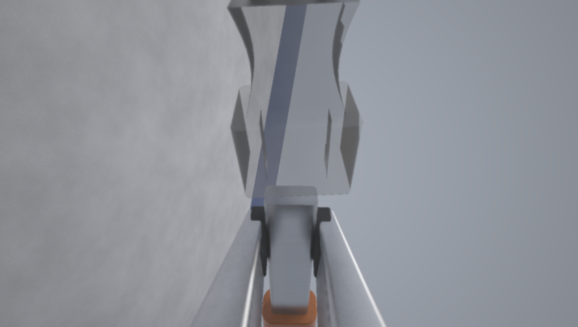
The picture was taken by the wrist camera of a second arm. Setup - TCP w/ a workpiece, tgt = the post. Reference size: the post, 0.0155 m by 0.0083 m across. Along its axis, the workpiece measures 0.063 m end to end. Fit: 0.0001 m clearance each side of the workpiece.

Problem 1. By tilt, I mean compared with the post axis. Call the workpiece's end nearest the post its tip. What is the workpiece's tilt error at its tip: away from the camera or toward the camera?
The tip is off by 8° away from the camera.
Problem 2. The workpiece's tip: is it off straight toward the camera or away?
Away, by 8°.
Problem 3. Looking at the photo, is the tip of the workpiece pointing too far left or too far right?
It's pointing too far right.
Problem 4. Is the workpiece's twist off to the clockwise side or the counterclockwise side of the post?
counterclockwise
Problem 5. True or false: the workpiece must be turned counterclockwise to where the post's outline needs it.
False
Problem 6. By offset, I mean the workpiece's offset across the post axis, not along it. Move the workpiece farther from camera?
Yes
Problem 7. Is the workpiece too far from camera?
No
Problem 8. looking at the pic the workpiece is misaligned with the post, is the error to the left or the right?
to the right
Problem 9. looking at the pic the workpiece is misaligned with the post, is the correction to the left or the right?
to the left
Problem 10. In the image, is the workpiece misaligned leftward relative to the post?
No
